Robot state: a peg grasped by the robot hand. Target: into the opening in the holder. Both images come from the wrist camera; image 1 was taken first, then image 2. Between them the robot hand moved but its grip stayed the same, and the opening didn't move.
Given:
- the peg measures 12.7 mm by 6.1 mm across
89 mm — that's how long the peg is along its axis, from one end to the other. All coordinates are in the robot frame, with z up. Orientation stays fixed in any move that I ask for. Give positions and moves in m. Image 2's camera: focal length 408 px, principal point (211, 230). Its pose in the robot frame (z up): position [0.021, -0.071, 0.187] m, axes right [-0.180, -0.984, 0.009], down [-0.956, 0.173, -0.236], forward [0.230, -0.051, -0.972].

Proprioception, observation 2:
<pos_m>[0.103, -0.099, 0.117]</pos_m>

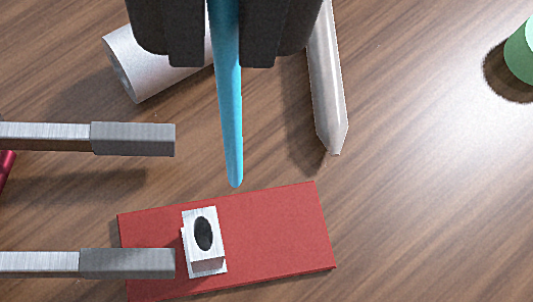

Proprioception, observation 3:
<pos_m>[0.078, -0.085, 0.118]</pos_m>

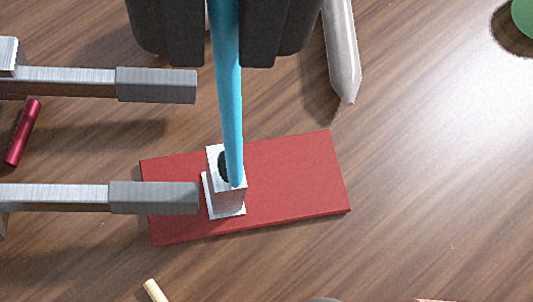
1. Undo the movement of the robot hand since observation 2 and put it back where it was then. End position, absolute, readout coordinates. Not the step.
[0.103, -0.099, 0.117]
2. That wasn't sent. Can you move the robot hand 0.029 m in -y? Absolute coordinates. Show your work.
Now at [0.078, -0.085, 0.118]
Move by [0.000, -0.029, 0.000]
x: 0.078 + 0.000 = 0.078
y: -0.085 - 0.029 = -0.114
z: 0.118 + 0.000 = 0.118
So: [0.078, -0.114, 0.118]
